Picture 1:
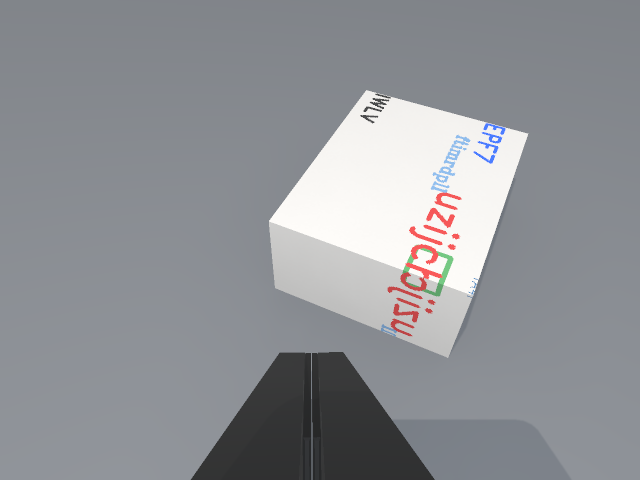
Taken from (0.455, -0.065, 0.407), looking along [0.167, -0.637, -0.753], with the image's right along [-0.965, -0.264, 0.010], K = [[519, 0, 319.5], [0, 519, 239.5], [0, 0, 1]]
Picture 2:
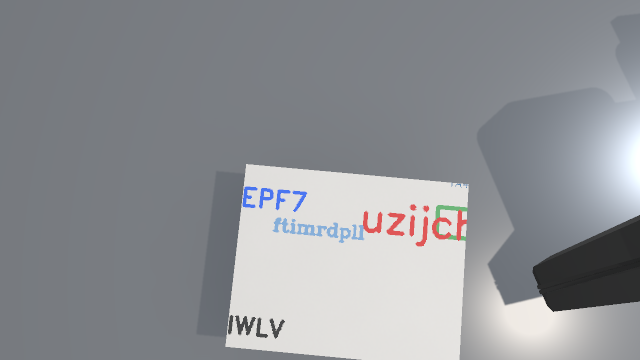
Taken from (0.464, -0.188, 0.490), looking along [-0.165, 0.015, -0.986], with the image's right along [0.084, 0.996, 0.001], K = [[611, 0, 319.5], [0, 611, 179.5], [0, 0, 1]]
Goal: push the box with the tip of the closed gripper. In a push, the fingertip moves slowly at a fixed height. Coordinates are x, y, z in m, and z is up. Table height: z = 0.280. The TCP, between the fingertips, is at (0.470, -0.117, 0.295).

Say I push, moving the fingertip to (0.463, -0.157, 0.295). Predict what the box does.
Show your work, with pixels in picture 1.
The push goes from (311, 383) to (375, 261).
In picture 1, it goes mostly up.
The center of mass is at (402, 210).
The push's line passes through the center of mass.
Pushing up, through the center of mass, slides it with almost no turn.
Answer: It slides along with almost no turn.
